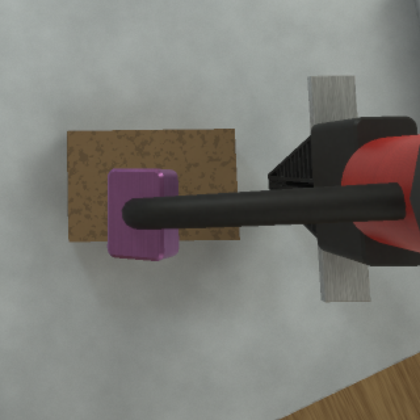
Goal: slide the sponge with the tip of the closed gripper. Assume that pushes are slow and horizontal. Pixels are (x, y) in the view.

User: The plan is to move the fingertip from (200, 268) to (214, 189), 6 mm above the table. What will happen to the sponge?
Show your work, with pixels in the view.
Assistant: In the view, it goes mostly up.
The center of mass is at (149, 184).
The push's line passes right of the center of mass.
Pushing up, right of the center of mass, turns it counterclockwise.
Answer: It slides, and turns counterclockwise by about 30° (seen from above).
